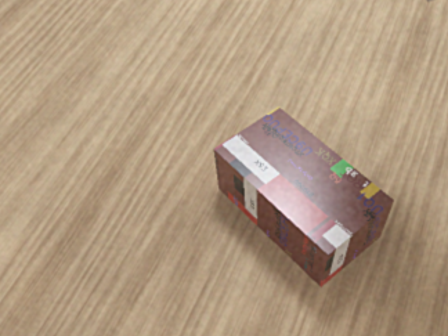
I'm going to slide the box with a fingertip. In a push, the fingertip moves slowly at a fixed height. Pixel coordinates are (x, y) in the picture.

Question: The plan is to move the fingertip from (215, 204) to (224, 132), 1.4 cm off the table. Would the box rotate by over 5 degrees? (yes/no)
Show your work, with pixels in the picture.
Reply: In the picture, it goes mostly up.
The center of mass is at (299, 193). Projected to the push's height, it's at (298, 200).
The push's line passes left of the center of mass.
Pushing up, left of the center of mass, turns it clockwise.
Answer: yes
